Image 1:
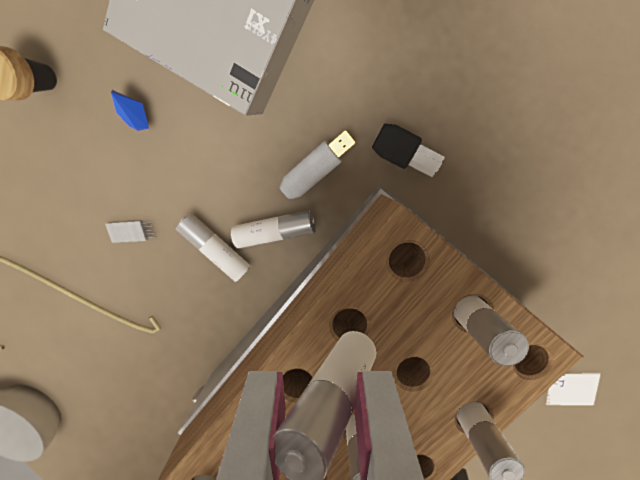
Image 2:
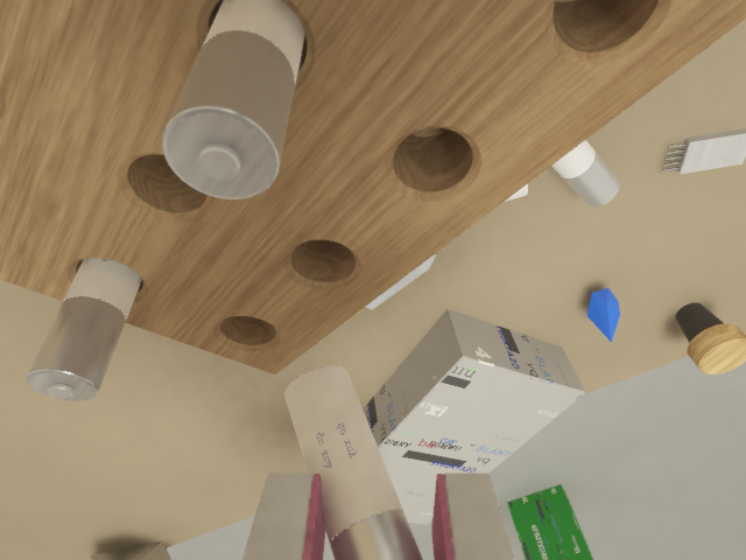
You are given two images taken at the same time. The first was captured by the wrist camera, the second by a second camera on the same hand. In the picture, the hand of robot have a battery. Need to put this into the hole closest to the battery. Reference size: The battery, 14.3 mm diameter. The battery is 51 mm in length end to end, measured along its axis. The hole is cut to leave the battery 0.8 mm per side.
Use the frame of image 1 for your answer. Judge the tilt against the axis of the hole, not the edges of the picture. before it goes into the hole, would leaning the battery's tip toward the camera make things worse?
no
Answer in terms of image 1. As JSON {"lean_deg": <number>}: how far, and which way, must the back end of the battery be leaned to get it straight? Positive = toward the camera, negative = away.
{"lean_deg": -5}
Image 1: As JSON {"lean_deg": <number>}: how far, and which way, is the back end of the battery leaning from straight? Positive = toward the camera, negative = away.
{"lean_deg": 5}
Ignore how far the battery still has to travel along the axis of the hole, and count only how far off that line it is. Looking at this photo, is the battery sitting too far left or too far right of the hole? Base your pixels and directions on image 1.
It's sitting too far right.
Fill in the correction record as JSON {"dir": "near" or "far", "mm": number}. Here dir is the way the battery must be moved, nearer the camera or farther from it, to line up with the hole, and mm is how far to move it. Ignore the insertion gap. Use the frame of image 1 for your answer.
{"dir": "far", "mm": 5.6}
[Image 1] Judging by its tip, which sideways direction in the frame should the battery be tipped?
Left
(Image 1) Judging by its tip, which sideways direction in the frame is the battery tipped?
Right
